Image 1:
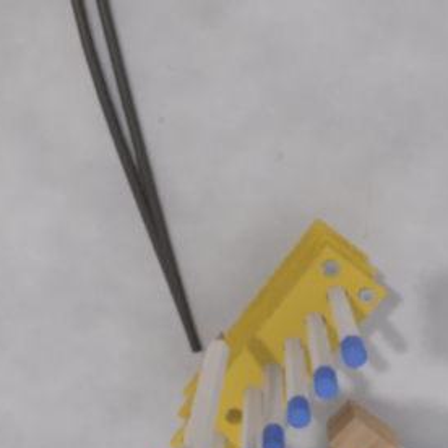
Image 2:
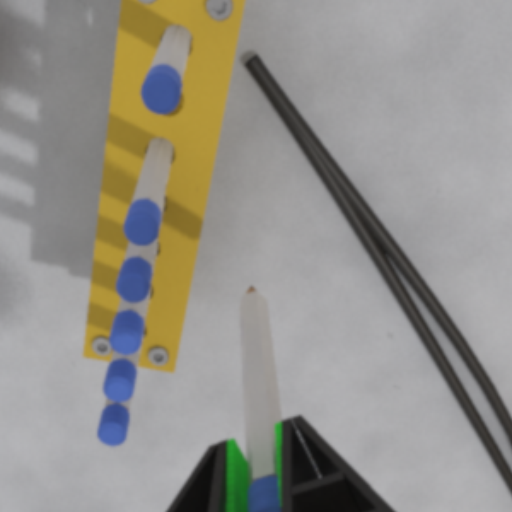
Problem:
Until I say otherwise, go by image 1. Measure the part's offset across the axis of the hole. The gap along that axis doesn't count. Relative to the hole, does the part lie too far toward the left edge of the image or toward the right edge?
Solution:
It lies too far toward the left edge.
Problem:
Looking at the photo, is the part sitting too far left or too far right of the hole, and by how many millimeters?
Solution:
Too far left, 8 mm
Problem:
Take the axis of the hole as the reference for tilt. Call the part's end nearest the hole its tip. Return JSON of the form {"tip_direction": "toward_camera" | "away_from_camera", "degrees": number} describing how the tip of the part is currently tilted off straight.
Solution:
{"tip_direction": "toward_camera", "degrees": 4}
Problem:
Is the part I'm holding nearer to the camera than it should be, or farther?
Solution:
It's nearer than it should be.
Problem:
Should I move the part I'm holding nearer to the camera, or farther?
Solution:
I should move it farther.
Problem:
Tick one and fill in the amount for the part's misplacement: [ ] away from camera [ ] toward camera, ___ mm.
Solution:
Toward camera, 44 mm
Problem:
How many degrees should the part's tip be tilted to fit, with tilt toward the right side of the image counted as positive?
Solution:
-2°
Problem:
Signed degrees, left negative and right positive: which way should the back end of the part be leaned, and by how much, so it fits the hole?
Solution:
+2°
